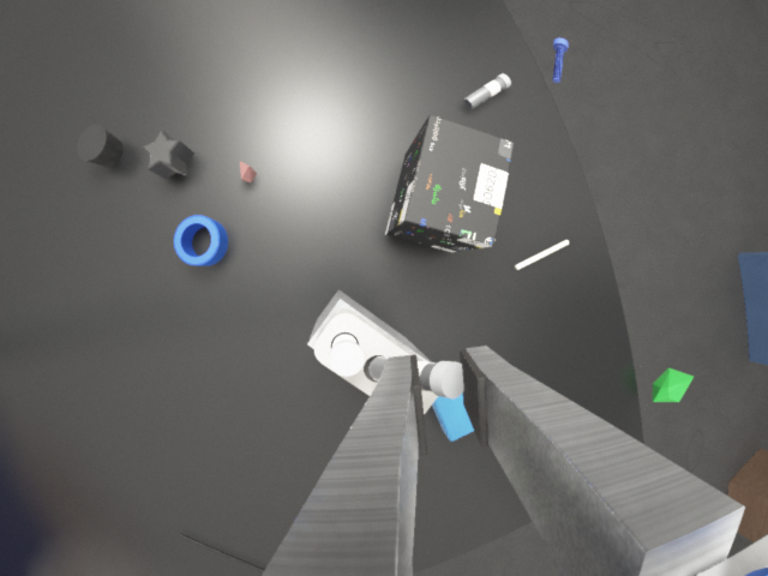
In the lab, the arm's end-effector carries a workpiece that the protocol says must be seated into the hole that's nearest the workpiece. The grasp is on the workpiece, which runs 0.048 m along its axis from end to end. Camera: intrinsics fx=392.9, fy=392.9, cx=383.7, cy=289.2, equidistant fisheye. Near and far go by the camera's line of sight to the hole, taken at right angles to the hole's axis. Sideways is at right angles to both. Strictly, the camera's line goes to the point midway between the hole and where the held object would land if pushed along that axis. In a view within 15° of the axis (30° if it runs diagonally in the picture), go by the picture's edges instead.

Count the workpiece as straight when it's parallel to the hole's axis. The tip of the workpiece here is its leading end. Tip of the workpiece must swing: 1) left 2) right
2
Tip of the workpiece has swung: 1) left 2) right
1
